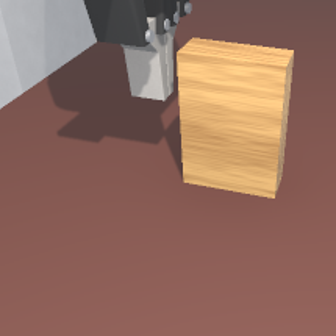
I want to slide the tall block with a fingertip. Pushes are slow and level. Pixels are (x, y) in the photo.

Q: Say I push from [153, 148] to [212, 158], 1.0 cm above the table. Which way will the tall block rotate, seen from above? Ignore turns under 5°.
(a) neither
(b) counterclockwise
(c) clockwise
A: a
